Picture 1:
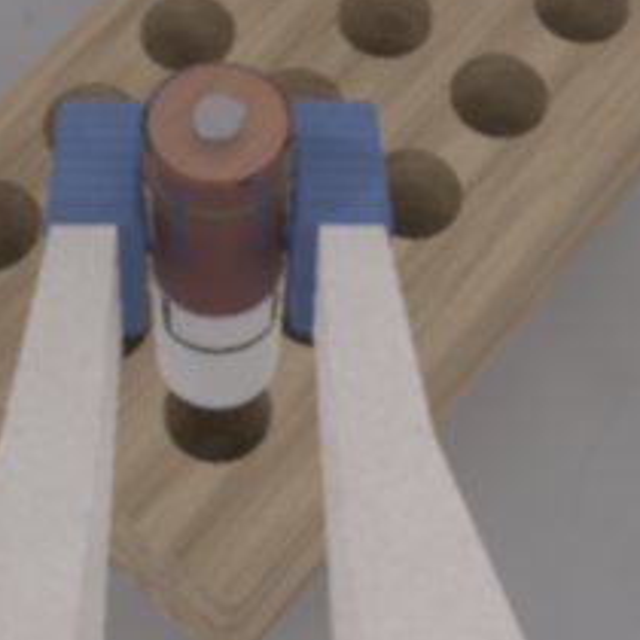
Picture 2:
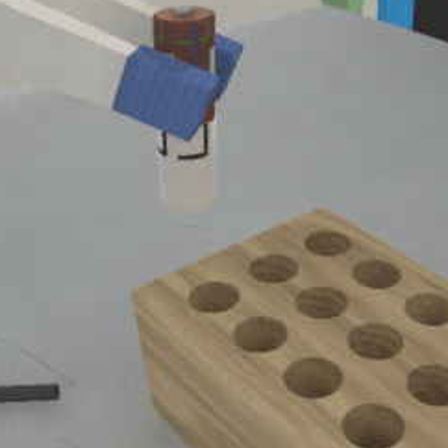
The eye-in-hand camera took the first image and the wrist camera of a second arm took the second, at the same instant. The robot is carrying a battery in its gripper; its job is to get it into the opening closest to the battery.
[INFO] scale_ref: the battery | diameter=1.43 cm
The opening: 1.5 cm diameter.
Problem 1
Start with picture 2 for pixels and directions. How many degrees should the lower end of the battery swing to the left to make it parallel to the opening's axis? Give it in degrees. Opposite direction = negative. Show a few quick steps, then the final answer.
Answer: Lower end at (188, 197)
50 mm back along its center line: (183, 13)
If it were straight, that would be at (172, 12)
The difference has a component of 11.7 px to the right
At about 4.41 px/mm, that's 11.7 / 4.41 = 2.7 mm
Its upper end leans asin(2.7 / 50) = 3° that way, so its lower end points to the left
So: -3

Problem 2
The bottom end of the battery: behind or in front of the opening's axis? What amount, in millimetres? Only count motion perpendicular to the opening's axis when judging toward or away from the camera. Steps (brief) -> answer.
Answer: Picture 2: lower end at (188, 197), opening at (214, 296)
Picture 1: lower end at (217, 352), opening at (217, 410)
Let g be the gap along the axis, d the offset away from picture 2's camera, and s the offset to the right in picture 2
s ≈ -4.2 mm
In picture 2 it looks 26.5 mm out along the axis: 0.8 g + 0.6 d + 0.01 s = 26.5
In picture 1 it looks 0.3 mm across the axis (right is positive): -0.96 d - 0.29 s = 0.3
Solving: g = 32.5 mm, d = 1.0 mm
So: 1.0 mm behind
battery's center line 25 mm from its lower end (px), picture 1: (217, 251)
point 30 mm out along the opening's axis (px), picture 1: (214, 326)
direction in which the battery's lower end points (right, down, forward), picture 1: [0.00, 0.54, 0.84]
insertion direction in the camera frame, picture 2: [0.00, 0.73, 0.69]
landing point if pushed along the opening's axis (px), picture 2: (199, 296)
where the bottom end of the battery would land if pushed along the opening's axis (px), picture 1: (221, 441)

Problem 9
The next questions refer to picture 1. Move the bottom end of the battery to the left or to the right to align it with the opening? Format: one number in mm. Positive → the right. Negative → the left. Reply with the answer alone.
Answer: -0.3
